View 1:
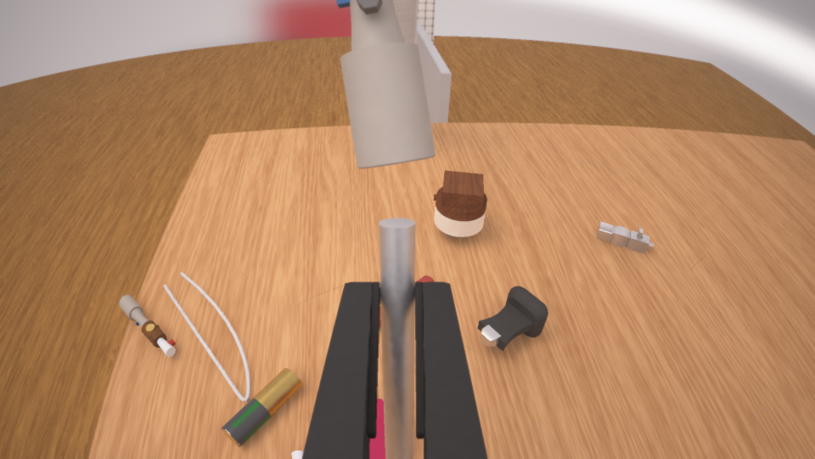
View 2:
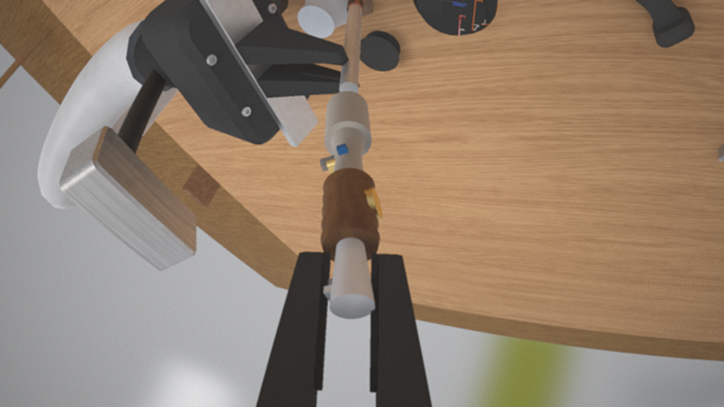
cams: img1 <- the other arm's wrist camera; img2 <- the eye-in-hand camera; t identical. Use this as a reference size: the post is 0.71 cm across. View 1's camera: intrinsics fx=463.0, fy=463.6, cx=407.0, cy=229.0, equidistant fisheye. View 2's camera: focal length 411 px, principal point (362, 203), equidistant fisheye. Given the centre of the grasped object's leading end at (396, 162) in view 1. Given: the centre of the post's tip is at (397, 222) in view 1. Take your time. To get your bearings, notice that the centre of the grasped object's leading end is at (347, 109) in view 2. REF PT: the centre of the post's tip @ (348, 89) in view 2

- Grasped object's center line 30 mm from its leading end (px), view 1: (372, 8)
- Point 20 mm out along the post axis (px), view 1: (396, 118)
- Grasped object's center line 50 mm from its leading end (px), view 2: (349, 203)
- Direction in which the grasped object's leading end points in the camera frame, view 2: [-0.04, -0.67, 0.74]
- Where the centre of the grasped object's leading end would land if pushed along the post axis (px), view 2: (348, 89)
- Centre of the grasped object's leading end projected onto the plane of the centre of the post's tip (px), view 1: (397, 222)
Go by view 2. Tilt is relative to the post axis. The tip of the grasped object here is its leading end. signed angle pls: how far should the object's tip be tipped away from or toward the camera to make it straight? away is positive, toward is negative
-11°
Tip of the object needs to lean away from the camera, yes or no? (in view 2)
No
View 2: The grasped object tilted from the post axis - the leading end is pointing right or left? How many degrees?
Left, 3 degrees
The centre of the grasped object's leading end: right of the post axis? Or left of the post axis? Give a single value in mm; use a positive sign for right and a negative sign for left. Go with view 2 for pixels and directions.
0.0
